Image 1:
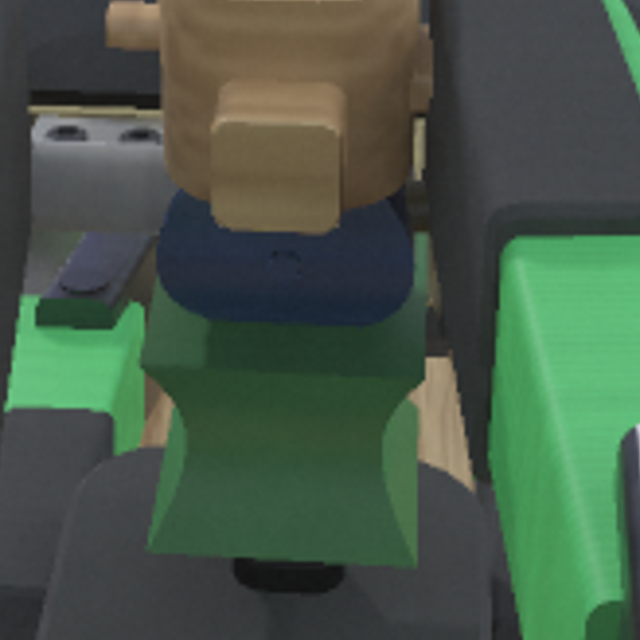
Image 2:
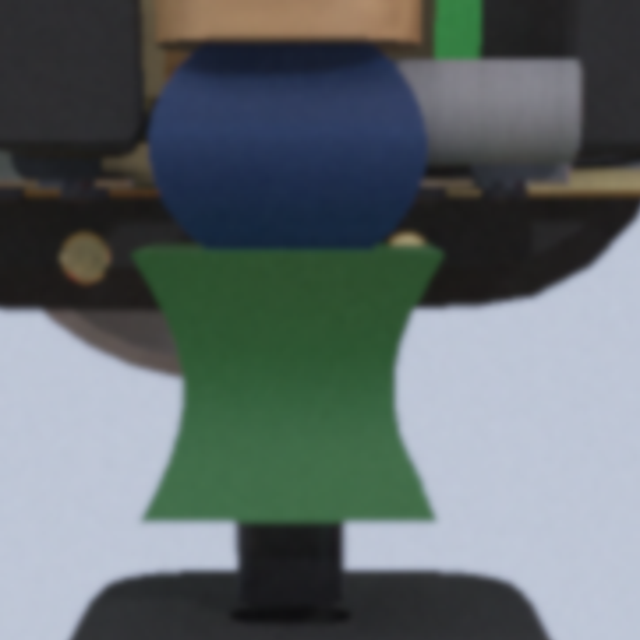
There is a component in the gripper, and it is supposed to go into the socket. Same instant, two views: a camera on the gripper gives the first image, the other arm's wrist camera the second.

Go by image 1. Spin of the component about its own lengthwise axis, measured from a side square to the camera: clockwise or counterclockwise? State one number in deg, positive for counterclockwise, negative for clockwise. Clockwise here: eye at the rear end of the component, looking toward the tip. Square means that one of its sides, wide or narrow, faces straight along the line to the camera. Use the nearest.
-3.7
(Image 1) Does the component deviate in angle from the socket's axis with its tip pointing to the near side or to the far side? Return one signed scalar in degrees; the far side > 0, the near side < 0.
0.0
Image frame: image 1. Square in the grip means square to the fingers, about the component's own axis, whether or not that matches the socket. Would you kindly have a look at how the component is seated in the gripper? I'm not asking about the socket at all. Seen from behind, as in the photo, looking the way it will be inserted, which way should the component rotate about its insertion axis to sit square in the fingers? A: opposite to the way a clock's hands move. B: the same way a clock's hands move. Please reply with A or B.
A
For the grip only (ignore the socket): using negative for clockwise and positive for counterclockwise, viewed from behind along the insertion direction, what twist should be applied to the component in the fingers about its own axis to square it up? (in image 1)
5.8°
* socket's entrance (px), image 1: (288, 566)
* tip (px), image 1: (288, 548)
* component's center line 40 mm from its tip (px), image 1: (290, 8)
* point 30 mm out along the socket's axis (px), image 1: (289, 182)
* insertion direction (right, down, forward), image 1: [0.02, 0.87, 0.49]
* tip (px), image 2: (290, 598)
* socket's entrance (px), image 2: (290, 615)
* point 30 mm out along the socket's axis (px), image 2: (287, 90)
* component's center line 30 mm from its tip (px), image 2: (288, 67)
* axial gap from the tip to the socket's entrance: 1.2 mm
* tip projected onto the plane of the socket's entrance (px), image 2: (290, 616)
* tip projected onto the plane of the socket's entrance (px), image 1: (288, 561)
